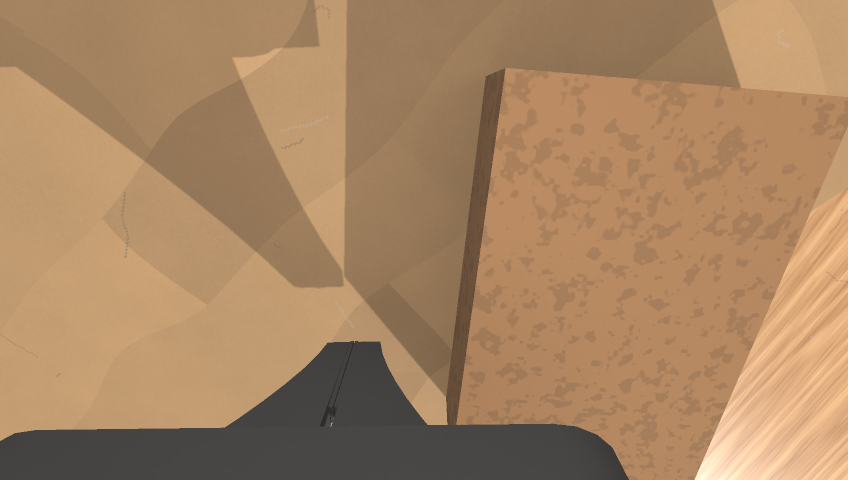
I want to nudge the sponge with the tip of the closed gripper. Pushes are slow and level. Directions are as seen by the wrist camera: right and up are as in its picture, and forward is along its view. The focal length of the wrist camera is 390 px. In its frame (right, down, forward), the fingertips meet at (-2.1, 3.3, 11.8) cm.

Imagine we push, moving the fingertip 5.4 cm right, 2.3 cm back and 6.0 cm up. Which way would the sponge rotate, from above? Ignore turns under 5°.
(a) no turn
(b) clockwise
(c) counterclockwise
b

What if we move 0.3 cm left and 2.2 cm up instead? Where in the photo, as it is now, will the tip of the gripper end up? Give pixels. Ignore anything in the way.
(346, 276)
